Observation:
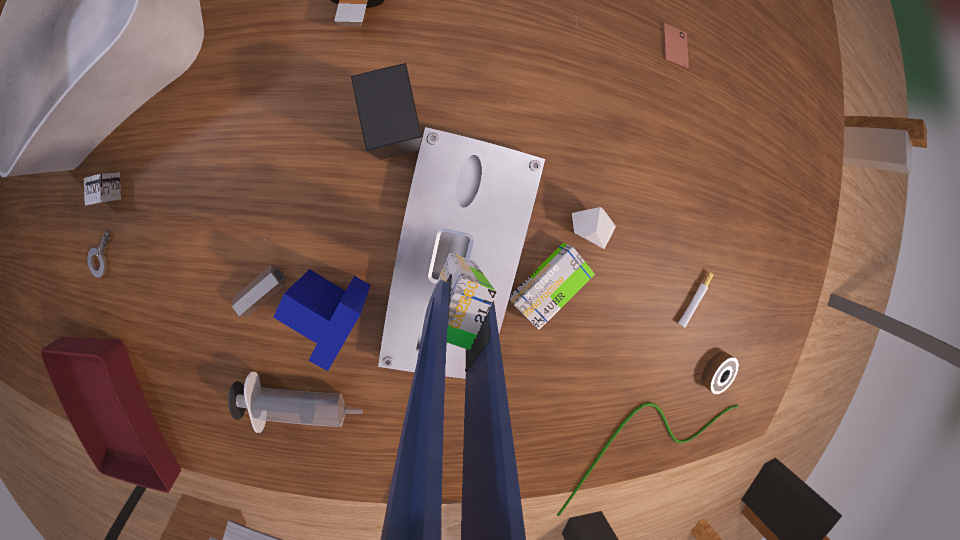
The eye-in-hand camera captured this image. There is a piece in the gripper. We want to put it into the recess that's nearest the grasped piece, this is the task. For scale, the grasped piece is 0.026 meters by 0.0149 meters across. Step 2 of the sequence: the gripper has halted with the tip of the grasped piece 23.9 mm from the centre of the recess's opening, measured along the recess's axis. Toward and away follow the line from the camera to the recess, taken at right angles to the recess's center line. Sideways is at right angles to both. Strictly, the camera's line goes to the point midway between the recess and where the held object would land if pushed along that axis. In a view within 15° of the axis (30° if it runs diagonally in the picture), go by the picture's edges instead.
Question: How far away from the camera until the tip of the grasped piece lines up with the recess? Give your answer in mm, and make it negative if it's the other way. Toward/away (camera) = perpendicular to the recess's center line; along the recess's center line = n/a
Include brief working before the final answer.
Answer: Leading end at (453, 280), recess at (450, 258)
Gap along the axis ≈ 23.9 mm
Pushed straight in, it lands at (448, 268)
Its miss has a component of 8.1 px away from the camera
Scale that way ≈ 1.68 px/mm
Offset = 8.1 / 1.68 = 4.8 mm
Answer: -4.8
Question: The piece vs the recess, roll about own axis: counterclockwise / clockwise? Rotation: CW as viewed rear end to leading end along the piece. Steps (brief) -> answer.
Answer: Across its leading end, its midline runs from (439, 275) to (466, 285)
Matched to the recess, that would run from (439, 277) to (467, 282)
So it's rolled about 10° clockwise
Answer: clockwise
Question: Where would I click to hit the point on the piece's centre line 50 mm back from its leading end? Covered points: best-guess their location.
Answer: (465, 314)
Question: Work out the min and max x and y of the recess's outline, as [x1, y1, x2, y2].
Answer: [430, 231, 471, 284]
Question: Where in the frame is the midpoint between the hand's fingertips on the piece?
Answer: (459, 297)
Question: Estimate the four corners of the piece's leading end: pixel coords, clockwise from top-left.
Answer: (449, 251), (476, 262), (456, 307), (430, 297)
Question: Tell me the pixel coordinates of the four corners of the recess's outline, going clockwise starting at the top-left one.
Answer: (441, 231), (471, 237), (460, 284), (430, 279)
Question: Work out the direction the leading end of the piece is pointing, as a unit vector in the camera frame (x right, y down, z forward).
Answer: [-0.16, -0.23, 0.96]
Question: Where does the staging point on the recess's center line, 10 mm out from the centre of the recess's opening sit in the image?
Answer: (453, 262)
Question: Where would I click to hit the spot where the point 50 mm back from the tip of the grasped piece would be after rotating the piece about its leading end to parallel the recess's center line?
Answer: (469, 317)
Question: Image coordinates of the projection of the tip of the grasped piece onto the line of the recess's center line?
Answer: (456, 268)
